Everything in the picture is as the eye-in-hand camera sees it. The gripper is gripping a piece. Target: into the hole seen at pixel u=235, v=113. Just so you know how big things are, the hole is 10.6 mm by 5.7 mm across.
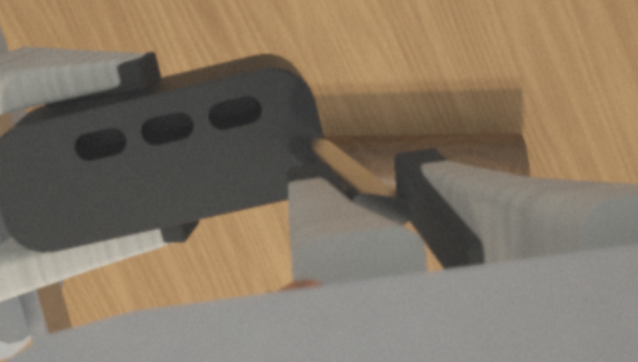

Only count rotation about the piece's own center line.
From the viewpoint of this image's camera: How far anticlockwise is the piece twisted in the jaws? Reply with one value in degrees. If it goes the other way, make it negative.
-19
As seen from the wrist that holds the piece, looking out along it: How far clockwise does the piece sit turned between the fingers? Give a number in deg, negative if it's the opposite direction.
+19
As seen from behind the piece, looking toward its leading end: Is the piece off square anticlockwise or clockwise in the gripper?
Clockwise
